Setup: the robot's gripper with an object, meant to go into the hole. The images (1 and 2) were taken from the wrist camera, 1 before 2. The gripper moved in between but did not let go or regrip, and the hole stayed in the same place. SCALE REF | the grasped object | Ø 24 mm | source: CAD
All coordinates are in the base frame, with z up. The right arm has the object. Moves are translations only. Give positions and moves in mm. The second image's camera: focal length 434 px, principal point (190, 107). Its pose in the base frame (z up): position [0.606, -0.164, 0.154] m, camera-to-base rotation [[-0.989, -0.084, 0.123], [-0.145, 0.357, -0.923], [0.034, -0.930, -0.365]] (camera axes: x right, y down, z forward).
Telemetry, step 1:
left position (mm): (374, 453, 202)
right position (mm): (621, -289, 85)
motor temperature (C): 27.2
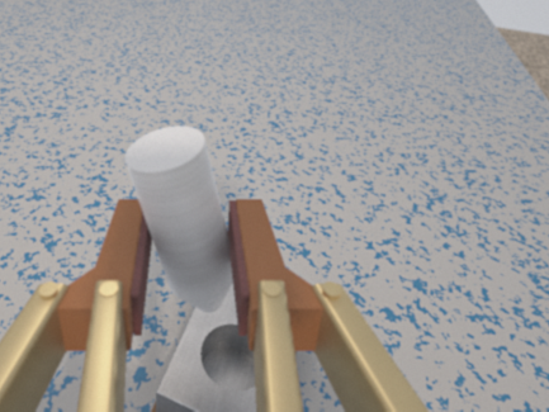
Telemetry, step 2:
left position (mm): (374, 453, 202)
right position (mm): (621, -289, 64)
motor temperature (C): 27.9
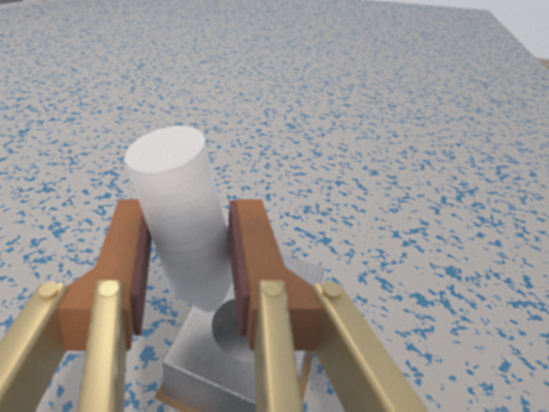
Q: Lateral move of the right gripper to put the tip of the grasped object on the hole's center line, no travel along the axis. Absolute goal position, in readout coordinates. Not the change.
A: (607, -289, 64)
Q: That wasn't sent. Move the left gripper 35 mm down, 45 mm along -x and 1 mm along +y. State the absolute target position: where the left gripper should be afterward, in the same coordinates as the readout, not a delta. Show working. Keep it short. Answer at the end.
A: Now at (374, 453, 202)
Move by (-45, 1, -35)
x: 374 - 45 = 329
y: 453 + 1 = 454
z: 202 - 35 = 167
Answer: (329, 454, 167)
